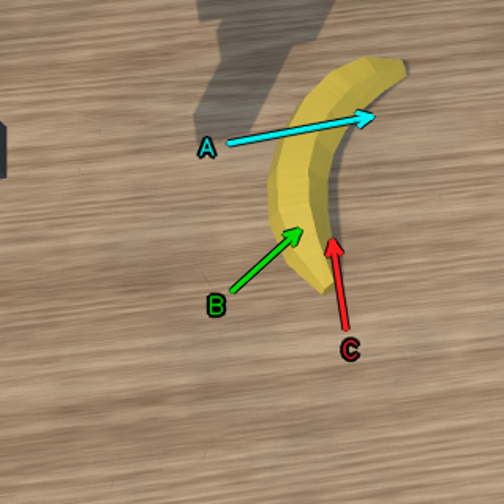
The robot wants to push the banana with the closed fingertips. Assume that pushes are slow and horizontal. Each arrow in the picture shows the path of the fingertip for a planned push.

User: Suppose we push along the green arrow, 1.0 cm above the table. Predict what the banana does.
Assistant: It slides, and turns counterclockwise by about 15° (seen from above).
